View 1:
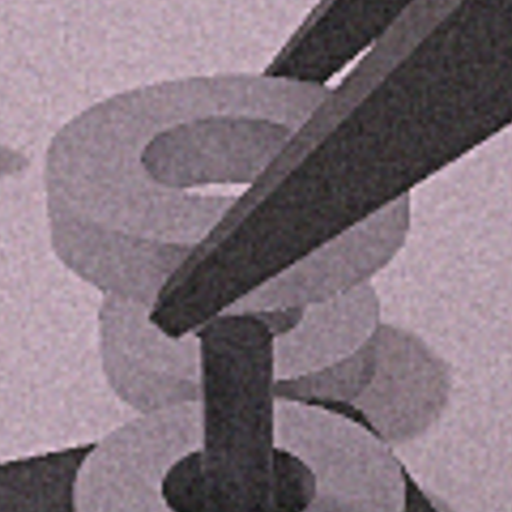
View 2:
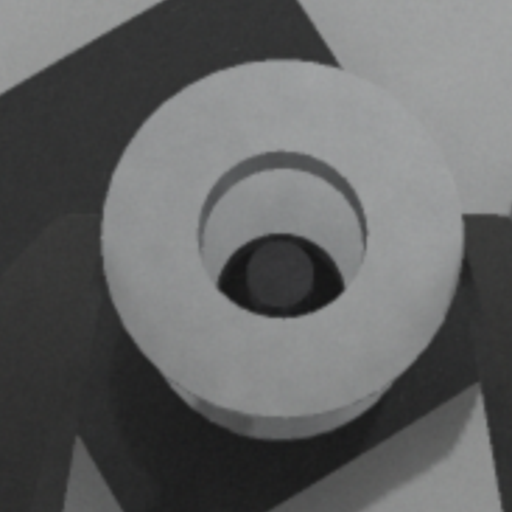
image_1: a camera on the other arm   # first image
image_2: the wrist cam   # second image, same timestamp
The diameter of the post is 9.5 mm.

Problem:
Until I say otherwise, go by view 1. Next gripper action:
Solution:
It's lined up and straight, so guide it straight on.
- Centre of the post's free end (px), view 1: (236, 335)
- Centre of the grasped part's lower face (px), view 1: (228, 222)
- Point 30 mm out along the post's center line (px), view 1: (233, 120)
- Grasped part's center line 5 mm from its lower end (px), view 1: (227, 186)
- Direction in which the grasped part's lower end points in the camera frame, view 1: [0.03, 0.77, 0.64]
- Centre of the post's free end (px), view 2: (280, 273)
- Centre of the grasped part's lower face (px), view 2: (282, 247)
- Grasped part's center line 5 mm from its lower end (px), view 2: (282, 240)
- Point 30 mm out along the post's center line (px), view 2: (279, 233)
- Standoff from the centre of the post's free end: 16 mm
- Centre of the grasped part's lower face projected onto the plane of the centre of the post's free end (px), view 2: (282, 267)
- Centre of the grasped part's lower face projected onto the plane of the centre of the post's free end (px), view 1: (230, 333)
